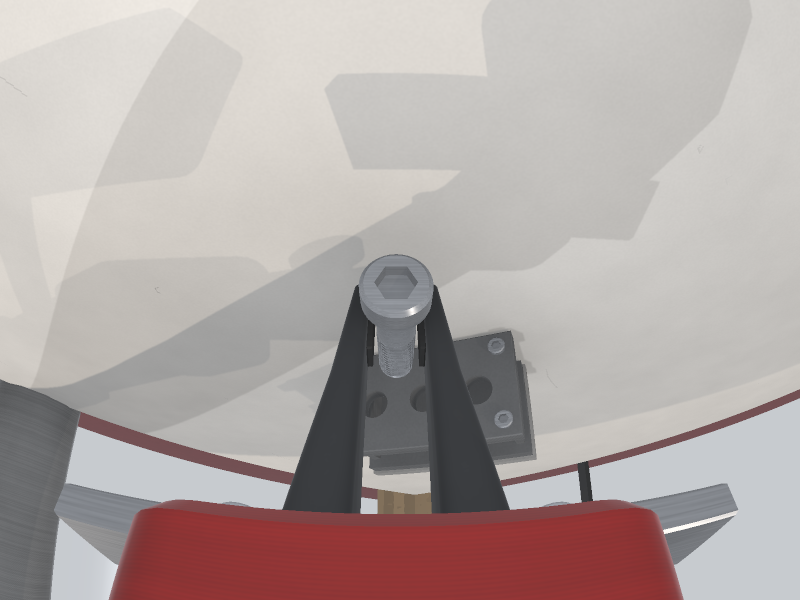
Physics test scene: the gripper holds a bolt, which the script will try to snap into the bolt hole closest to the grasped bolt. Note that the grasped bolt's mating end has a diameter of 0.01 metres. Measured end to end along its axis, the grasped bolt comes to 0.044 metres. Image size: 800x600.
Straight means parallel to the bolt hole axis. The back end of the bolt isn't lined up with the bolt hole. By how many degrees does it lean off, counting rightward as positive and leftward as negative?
+21.6°
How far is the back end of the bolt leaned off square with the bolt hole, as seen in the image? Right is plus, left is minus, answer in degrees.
21.6°
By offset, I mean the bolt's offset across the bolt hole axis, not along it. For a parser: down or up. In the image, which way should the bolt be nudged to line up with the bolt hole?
down
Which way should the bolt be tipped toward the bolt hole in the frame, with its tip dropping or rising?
dropping
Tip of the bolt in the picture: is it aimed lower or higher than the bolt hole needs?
higher
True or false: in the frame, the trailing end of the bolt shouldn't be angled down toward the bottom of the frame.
True
